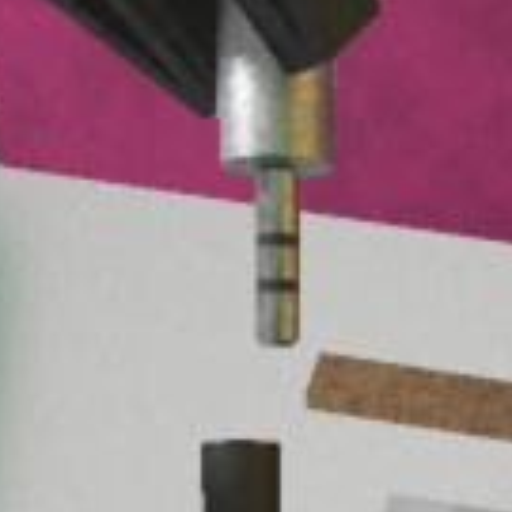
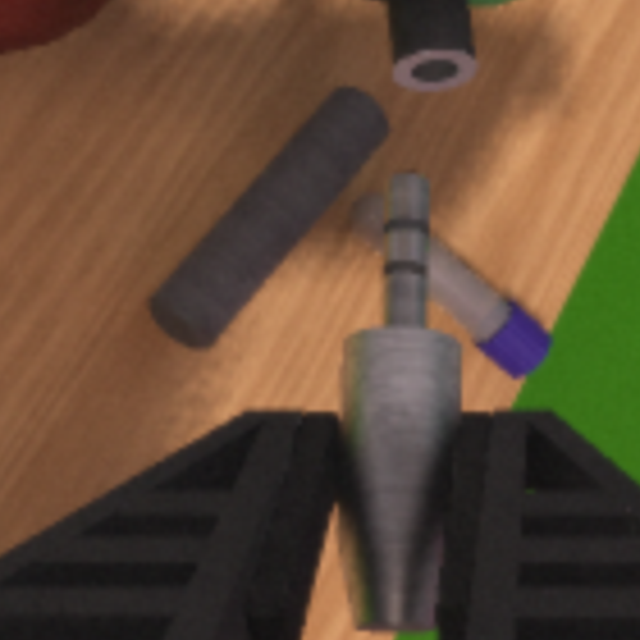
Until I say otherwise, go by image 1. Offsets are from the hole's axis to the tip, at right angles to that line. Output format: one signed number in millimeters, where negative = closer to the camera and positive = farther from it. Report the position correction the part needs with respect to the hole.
2.0

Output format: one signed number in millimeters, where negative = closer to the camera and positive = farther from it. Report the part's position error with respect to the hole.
-2.0

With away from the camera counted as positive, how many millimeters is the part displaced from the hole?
-2.0 mm

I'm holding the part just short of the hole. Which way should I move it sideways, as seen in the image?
Left.

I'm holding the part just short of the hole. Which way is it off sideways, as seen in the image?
Right.

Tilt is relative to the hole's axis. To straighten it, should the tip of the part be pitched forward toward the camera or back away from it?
The tip should be pitched forward toward the camera.

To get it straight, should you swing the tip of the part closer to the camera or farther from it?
closer

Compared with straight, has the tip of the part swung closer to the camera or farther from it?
farther
